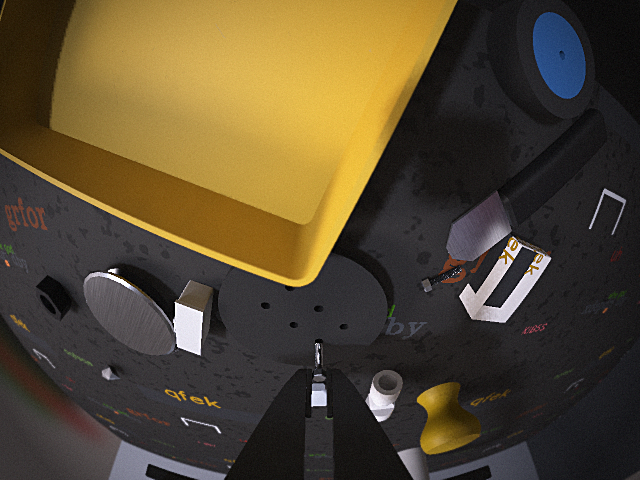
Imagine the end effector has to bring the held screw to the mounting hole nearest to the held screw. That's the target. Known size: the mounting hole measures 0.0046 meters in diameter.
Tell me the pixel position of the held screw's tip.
(318, 344)

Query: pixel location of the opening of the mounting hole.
(319, 341)

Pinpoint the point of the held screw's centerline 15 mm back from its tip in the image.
(319, 367)

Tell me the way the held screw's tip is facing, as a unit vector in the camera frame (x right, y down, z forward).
[-0.01, -0.43, 0.90]

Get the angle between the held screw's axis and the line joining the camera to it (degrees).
50

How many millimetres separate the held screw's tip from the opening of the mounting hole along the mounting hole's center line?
1.3 mm

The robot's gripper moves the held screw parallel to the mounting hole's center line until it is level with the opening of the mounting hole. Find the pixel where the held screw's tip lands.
(318, 343)

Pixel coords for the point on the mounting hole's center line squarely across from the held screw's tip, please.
(319, 343)

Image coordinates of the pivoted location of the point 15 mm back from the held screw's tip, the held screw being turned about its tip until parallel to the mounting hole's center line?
(318, 368)

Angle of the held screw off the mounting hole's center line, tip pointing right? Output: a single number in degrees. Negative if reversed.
-1

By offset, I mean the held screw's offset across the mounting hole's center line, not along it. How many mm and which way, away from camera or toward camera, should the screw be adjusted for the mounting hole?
1.5 mm toward the camera.

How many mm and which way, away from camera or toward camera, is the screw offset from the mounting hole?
1.5 mm away from the camera.
